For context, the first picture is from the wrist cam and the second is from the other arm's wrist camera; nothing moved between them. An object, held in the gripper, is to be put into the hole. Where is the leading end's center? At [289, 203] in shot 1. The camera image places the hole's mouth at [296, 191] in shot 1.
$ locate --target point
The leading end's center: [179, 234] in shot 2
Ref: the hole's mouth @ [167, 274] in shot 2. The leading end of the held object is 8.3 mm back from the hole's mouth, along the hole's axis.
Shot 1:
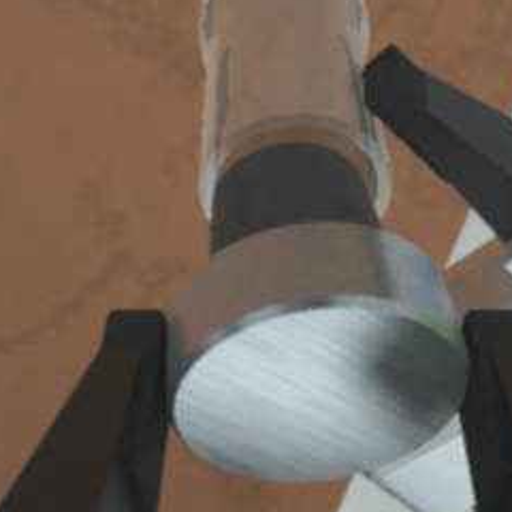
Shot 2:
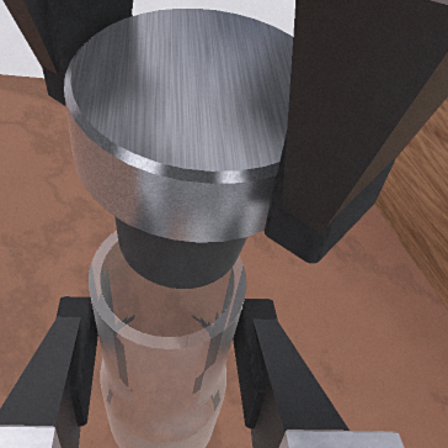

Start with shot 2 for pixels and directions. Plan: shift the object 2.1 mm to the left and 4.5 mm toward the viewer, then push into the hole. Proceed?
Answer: Not yet. Swing the object's back end 3° to the left and 2° away from the viewer, pivoting on its leading end. Then make that move, and guide it straight in.
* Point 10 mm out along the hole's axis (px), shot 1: [299, 231]
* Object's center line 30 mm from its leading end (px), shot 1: [313, 353]
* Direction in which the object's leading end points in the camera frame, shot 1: [-0.09, -0.64, 0.77]
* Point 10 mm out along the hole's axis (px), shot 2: [168, 246]
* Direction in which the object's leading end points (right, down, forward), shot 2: [-0.04, 0.60, 0.80]
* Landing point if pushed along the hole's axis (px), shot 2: [177, 258]
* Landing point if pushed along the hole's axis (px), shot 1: [287, 171]
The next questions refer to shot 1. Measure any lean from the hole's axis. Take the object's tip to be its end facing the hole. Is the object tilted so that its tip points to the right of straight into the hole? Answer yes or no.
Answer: no
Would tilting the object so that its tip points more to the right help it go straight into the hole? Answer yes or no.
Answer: yes
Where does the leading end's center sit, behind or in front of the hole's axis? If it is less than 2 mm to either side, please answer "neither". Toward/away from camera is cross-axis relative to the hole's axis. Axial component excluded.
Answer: In front
